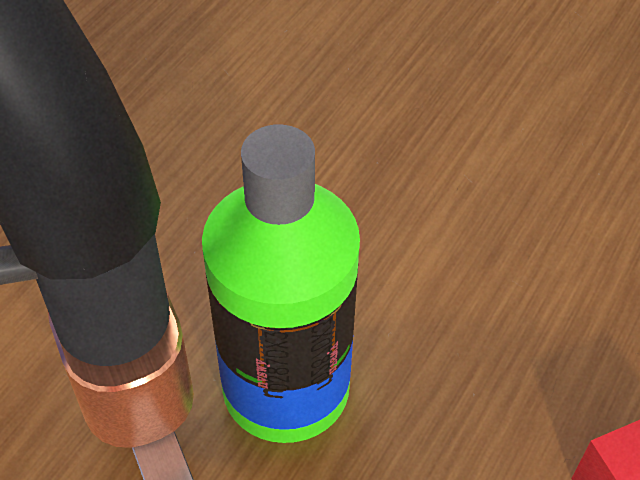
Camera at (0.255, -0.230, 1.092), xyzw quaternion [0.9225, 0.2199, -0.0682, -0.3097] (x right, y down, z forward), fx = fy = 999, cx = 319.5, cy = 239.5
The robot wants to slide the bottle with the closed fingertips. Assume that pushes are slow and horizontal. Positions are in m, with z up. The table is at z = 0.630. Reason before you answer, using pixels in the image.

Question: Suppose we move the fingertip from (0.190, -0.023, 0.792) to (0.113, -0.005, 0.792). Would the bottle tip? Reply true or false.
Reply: Center of mass: (283, 306)
Path: (404, 266) to (247, 162)
The push is 0.162 m up, and the edge of the base is 0.033 m past the center of mass.
Tipping takes table friction over about 0.2, and most tables have more.
Answer: true
